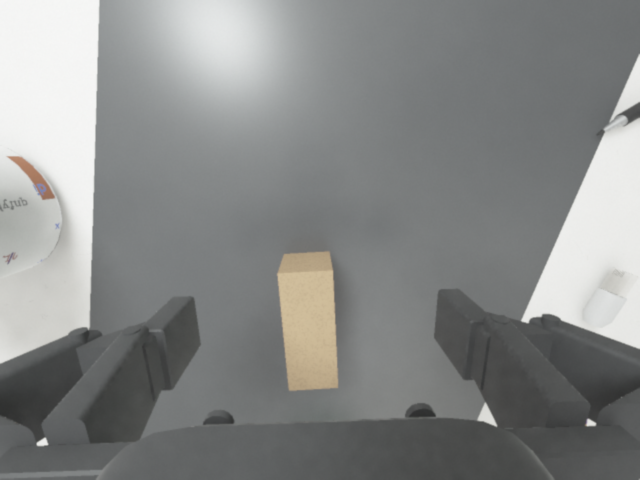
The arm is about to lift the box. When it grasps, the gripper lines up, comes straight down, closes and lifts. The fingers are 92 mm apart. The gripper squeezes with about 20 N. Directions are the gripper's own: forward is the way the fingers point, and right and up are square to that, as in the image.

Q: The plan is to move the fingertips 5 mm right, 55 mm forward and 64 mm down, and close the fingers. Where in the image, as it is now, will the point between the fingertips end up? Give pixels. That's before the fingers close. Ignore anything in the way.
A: (327, 363)

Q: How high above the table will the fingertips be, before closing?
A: 14 mm

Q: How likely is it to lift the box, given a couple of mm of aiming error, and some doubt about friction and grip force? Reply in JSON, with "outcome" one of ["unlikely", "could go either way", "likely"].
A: {"outcome": "likely"}

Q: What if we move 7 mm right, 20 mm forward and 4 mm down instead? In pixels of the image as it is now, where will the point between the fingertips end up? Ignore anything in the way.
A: (333, 302)

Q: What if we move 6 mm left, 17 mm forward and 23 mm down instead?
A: (305, 344)

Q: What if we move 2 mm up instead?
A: (317, 312)

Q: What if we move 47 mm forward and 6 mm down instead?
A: (316, 284)

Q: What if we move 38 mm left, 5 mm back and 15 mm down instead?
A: (218, 363)

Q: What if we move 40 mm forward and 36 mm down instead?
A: (318, 338)

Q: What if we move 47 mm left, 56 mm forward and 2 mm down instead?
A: (234, 274)

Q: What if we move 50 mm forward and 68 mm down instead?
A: (319, 375)
